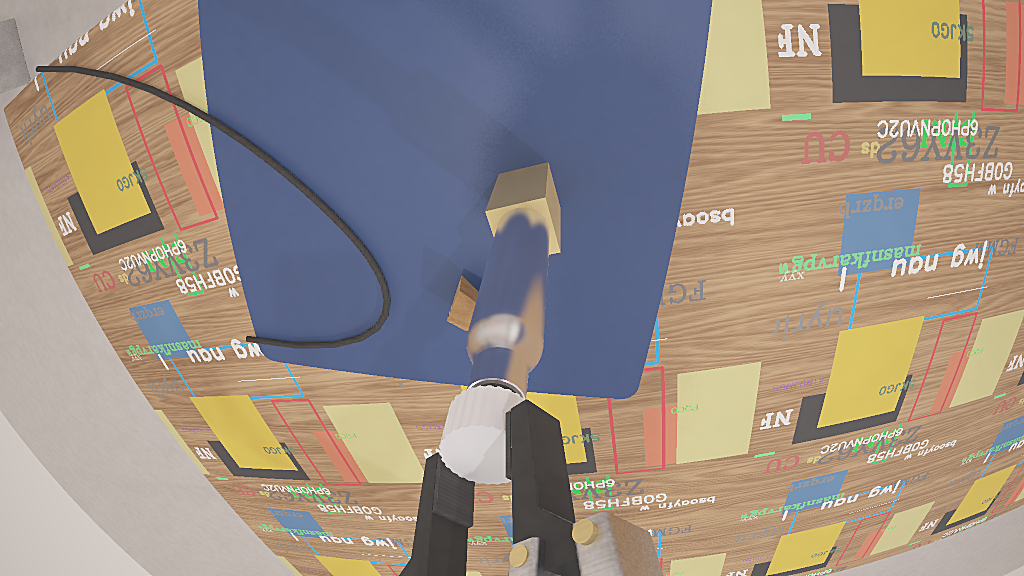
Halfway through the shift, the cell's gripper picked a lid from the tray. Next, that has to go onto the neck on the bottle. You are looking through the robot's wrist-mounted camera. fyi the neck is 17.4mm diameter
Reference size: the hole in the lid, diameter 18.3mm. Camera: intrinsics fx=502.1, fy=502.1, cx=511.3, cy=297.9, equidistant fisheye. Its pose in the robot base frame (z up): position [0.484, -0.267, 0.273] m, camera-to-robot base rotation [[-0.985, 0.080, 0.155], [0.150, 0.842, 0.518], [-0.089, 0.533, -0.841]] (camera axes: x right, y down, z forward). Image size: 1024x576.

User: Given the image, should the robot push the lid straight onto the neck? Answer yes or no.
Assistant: Yes. It's lined up and straight, so guide it straight on.

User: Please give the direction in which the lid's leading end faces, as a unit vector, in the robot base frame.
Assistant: [0.00, 0.00, -1.00]

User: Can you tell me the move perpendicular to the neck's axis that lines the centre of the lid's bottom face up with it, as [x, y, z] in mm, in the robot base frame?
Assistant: [-0.3, -0.3, 0.0]

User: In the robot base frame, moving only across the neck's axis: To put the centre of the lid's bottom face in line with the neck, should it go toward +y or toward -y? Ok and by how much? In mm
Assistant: 0 mm

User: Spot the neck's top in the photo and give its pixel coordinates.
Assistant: (495, 401)

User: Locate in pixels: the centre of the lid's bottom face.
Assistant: (491, 417)

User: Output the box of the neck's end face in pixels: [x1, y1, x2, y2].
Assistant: [465, 378, 525, 422]

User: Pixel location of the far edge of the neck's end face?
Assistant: (491, 421)

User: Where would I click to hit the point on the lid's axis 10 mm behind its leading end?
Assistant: (487, 444)

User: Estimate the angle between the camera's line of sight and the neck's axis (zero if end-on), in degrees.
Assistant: 45°

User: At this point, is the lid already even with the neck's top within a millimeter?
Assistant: no

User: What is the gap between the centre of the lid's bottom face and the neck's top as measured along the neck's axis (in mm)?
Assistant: 6 mm

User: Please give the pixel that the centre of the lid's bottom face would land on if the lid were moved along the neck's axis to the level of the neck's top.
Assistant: (494, 402)
